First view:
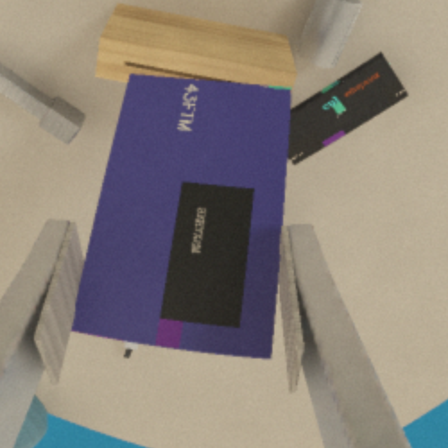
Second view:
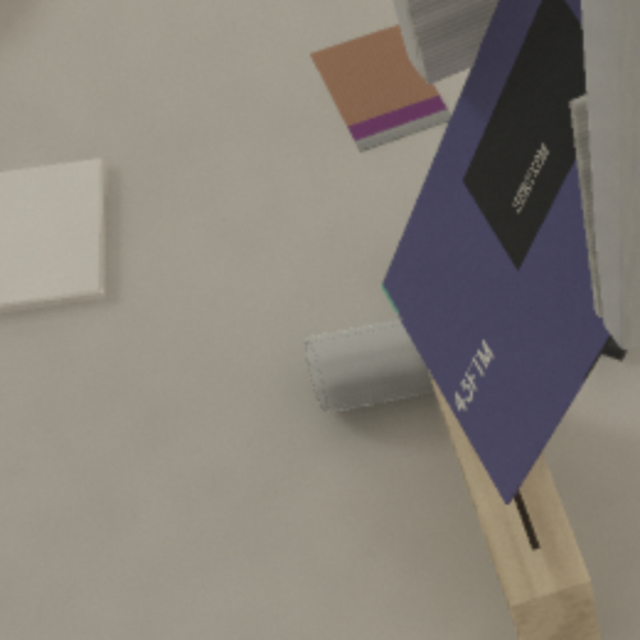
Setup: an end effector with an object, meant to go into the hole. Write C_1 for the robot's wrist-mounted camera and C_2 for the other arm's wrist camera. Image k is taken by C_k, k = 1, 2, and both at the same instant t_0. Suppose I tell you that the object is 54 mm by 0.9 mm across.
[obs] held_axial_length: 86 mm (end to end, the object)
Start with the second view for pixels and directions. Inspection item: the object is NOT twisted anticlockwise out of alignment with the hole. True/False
False
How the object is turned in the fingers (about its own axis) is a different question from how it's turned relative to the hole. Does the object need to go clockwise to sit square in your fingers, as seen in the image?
Yes
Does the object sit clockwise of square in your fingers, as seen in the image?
No
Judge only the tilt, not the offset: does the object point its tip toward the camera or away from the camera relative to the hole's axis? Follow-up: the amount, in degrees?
0°
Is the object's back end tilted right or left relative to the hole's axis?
Right
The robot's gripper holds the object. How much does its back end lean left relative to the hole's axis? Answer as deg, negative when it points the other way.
-29
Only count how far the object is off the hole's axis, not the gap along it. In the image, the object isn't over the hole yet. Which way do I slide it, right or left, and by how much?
Right, 8 mm
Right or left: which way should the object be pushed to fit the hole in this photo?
It should be pushed to the right.
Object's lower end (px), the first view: (209, 80)
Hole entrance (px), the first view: (199, 77)
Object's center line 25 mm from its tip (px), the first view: (198, 148)
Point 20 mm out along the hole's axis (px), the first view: (196, 105)
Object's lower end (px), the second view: (443, 393)
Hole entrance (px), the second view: (496, 438)
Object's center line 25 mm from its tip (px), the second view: (487, 303)
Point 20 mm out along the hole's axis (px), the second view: (481, 380)
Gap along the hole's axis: 16 mm
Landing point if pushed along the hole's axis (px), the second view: (457, 438)
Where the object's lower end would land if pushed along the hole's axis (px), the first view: (210, 60)
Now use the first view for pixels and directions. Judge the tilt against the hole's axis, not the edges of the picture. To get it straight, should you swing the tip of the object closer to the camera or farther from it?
farther
